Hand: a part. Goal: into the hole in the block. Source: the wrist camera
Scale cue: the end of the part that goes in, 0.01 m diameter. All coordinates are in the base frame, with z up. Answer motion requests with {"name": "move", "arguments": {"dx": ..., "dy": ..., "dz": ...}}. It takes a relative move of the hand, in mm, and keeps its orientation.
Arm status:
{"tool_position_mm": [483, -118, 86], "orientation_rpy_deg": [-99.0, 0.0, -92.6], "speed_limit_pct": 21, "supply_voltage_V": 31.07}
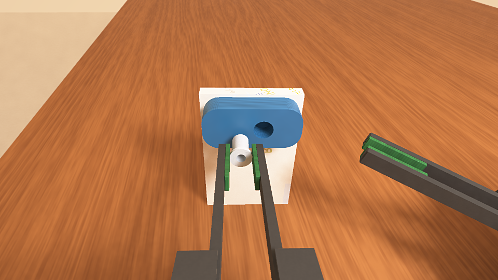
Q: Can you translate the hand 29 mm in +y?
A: {"name": "move", "arguments": {"dx": 0, "dy": 29, "dz": 0}}
